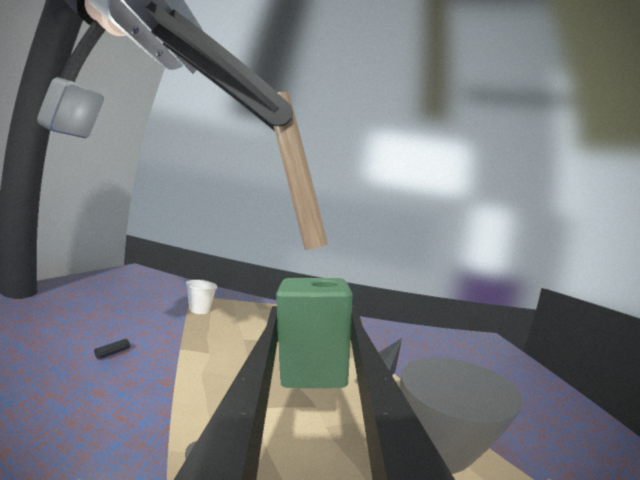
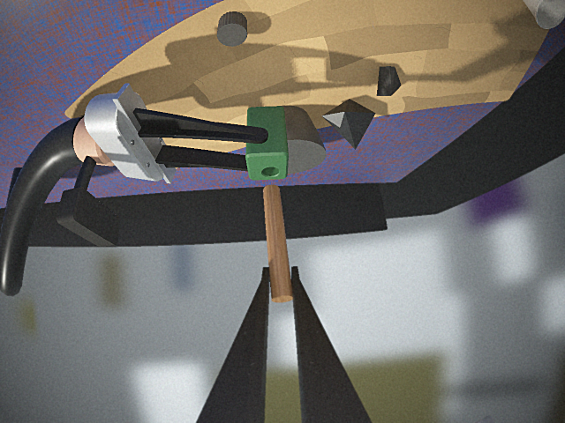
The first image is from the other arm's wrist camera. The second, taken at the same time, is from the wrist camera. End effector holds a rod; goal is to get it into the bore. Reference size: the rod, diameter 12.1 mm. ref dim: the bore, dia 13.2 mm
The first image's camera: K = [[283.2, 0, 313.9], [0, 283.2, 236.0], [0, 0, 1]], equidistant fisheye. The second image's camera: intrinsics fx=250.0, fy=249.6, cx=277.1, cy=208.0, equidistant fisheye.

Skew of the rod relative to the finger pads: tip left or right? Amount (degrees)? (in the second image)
4 degrees left
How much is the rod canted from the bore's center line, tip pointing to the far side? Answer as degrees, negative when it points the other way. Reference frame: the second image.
14
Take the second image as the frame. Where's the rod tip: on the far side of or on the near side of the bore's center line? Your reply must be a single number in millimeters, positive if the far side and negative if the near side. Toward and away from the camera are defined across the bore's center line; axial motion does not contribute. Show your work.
The second image: tip at [271, 190], bore at [270, 172]
The first image: tip at [316, 247], bore at [325, 283]
Let g be the gap along the axis, d the offset away from the second image's camera, and s the offset to the right in the second image
s ≈ 0.0 mm
In the second image it looks 13.1 mm out along the axis: 0.83 g + 0.55 d = 13.1
In the first image it looks -4.5 mm across the axis (right is positive): 1.0 d - 0.04 s = -4.5
Solving: g = 18.8 mm, d = -4.5 mm
So: -4.5
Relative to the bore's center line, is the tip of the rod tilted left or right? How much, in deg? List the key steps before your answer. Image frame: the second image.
Tip at [271, 190]
50 mm back along its center line: [277, 249]
If it were straight, that would be at [274, 257]
The difference has a component of 3.2 px right
At about 1.59 px/mm, that's 3.2 / 1.59 = 2.0 mm
Its tail end leans asin(2.0 / 50) = 2° that way, so its tip points left
So: 2 degrees left
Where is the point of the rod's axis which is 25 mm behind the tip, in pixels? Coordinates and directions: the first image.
[304, 198]
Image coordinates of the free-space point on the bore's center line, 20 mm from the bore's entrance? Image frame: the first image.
[325, 244]
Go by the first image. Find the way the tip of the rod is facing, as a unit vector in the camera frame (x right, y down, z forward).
[0.24, 0.97, 0.04]
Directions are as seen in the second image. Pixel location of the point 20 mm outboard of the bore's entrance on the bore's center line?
[271, 194]
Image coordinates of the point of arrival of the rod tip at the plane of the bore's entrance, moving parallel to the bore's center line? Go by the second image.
[270, 169]
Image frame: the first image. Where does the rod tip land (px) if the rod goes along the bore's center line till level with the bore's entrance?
[316, 283]
